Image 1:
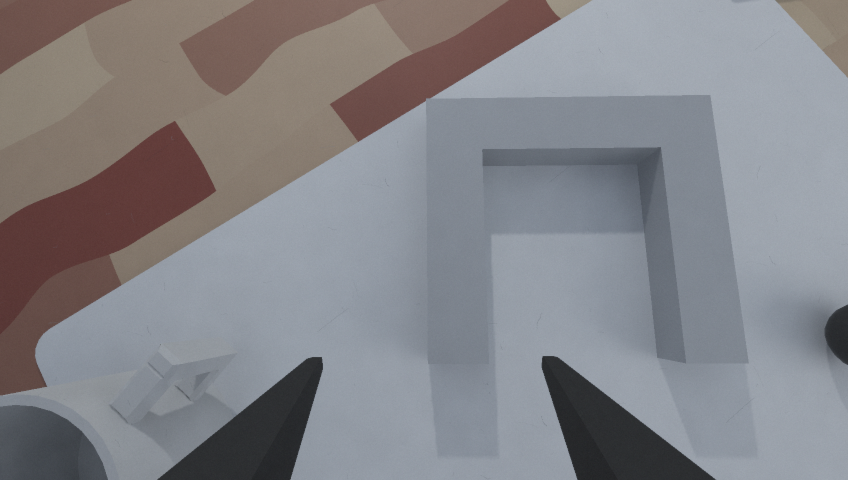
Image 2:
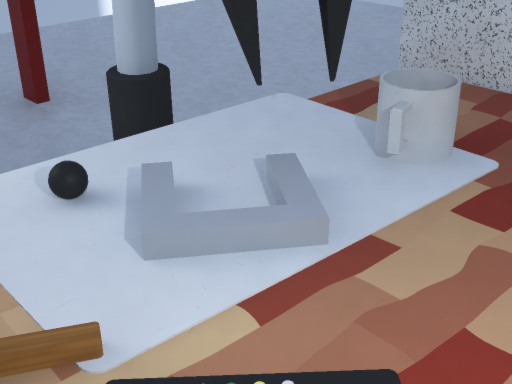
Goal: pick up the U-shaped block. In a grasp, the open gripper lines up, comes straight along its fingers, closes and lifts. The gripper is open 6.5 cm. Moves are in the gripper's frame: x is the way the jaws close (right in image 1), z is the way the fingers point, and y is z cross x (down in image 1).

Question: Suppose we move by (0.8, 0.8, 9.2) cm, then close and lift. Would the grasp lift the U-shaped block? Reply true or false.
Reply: true

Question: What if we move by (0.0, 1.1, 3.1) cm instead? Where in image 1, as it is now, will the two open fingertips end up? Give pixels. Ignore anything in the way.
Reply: (345, 335) and (517, 333)

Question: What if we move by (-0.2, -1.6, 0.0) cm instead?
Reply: (308, 313) and (537, 312)

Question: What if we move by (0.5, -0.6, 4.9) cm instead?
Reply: (362, 274) and (522, 272)

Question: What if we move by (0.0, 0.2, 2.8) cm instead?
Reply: (342, 319) and (520, 318)
